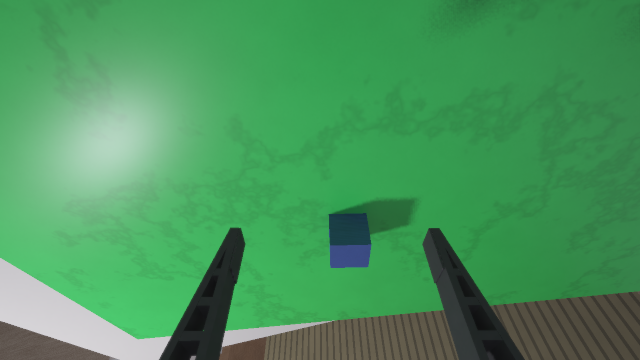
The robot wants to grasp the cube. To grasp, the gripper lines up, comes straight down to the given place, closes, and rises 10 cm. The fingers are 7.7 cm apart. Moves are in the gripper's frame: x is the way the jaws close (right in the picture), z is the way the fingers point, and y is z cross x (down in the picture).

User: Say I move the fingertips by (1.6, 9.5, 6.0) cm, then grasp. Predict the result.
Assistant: It's held firmly, and lifts cleanly.

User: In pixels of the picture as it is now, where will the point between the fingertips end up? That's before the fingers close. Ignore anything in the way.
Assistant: (347, 247)
